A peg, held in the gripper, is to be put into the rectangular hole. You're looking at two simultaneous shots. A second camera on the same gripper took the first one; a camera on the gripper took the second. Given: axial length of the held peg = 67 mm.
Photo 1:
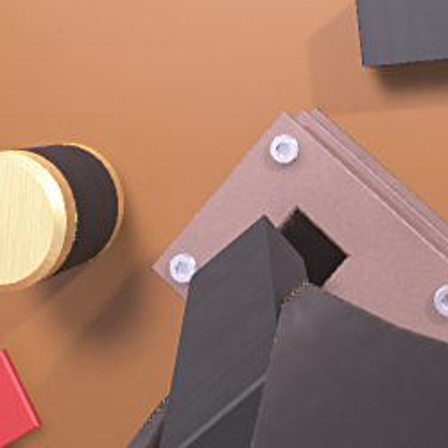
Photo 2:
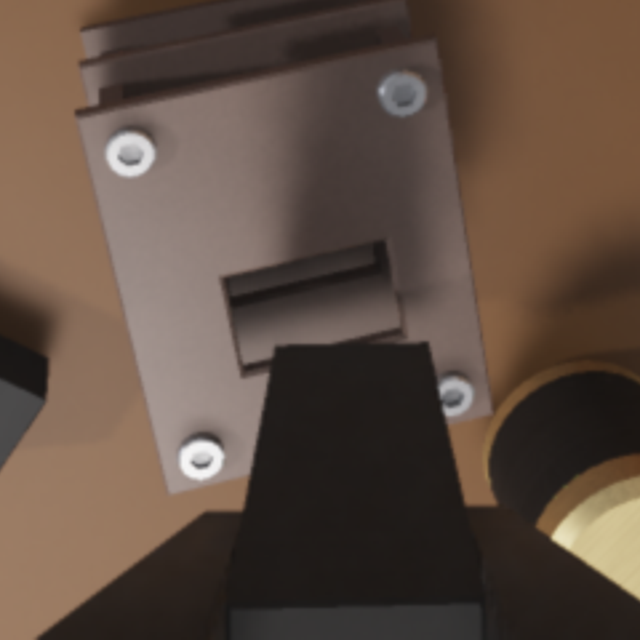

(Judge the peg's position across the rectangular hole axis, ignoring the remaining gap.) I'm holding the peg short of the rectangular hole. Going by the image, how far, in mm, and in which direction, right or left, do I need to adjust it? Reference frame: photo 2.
1.5 mm, left
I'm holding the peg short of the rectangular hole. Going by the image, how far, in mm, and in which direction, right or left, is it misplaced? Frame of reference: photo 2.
1.5 mm, right
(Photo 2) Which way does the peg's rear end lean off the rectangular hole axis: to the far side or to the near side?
near side
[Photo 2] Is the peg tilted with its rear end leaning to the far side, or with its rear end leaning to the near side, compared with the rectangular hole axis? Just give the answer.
near side
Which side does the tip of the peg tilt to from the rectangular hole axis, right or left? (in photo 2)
right
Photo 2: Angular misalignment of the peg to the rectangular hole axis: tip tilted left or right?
right
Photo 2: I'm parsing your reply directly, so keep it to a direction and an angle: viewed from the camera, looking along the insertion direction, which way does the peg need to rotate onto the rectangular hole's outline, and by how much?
counterclockwise 10°
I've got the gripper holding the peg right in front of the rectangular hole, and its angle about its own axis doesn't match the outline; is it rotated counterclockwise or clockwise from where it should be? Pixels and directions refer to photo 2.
It's rotated 10° clockwise from where it should be.
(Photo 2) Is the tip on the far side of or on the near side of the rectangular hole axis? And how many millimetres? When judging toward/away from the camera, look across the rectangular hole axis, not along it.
far side, 6.2 mm
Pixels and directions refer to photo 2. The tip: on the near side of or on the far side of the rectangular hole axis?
far side
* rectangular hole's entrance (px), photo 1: (289, 270)
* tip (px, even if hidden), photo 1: (247, 266)
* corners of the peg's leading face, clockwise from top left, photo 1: (193, 275), (264, 216), (299, 258), (229, 317)
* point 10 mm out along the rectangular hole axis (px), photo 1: (276, 281)
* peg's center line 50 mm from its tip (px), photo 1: (249, 383)
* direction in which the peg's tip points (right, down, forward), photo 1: [-0.02, -0.02, 1.00]
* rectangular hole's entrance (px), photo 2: (315, 308)
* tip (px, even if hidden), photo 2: (352, 389)
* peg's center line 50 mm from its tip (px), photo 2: (355, 572)
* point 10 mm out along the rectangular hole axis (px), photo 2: (327, 349)
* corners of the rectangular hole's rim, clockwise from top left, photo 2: (224, 279), (387, 241), (404, 336), (244, 374)
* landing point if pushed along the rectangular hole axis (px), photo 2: (339, 345)
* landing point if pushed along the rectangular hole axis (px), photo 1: (261, 256)
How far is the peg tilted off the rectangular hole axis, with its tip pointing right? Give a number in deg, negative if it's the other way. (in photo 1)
-17
